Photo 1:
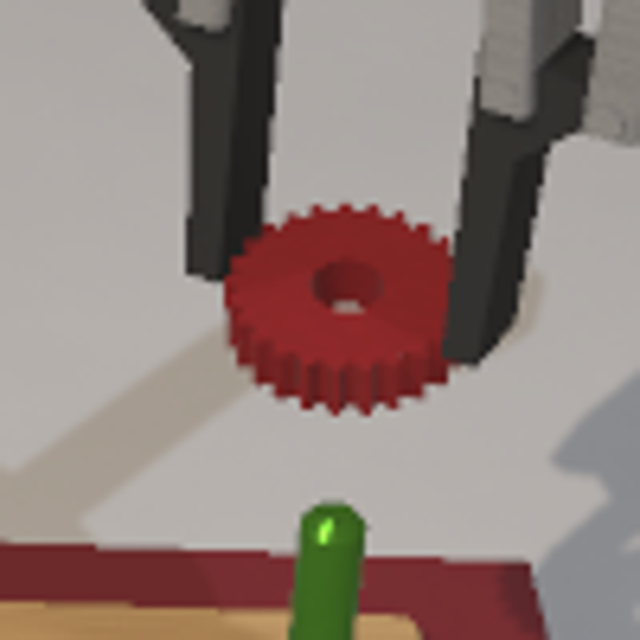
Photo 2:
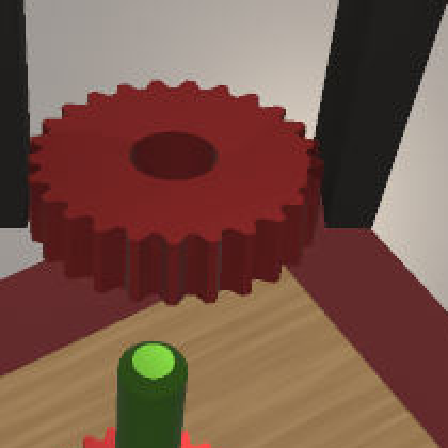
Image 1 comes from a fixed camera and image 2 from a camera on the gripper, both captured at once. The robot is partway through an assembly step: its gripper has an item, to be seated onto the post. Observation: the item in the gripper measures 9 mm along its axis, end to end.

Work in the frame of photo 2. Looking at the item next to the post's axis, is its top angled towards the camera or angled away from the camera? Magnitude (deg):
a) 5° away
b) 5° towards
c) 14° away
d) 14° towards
c
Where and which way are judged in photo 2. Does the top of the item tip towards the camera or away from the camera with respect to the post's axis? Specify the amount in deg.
Away, 14°
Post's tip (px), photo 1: (334, 512)
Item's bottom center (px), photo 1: (347, 329)
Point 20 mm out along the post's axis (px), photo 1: (347, 396)
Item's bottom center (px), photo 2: (171, 215)
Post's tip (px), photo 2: (153, 361)
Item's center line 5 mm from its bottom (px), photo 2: (172, 180)
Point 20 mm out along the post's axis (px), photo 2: (159, 270)
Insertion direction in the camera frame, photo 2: [0.00, 0.61, 0.80]
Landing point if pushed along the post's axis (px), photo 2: (161, 362)
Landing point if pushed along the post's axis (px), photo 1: (328, 509)
